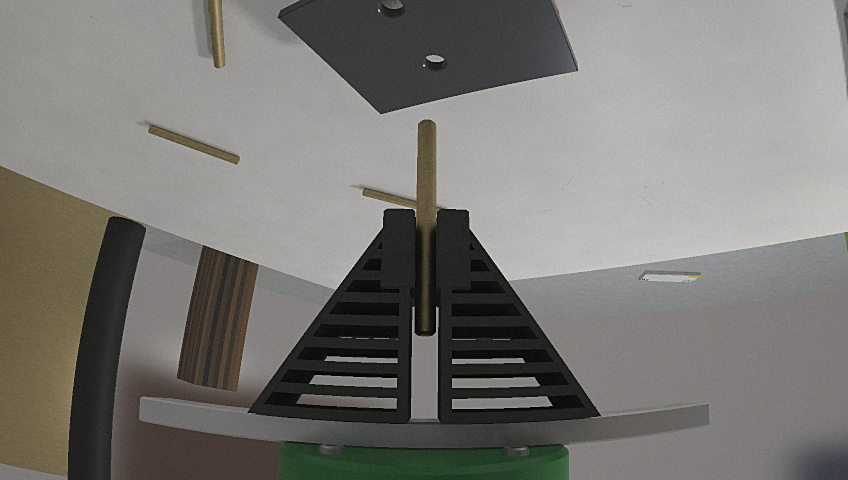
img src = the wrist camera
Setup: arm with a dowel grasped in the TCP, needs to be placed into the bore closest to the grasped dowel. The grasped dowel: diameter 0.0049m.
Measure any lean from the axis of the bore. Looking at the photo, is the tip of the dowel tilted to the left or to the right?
To the left.

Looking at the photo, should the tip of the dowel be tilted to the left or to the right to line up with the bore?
To the right.

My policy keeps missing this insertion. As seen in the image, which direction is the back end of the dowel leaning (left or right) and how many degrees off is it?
Right, 5 degrees

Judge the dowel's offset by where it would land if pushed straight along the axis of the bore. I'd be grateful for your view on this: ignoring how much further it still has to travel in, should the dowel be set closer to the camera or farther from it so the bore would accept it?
farther

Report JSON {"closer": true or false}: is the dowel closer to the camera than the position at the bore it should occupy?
{"closer": true}
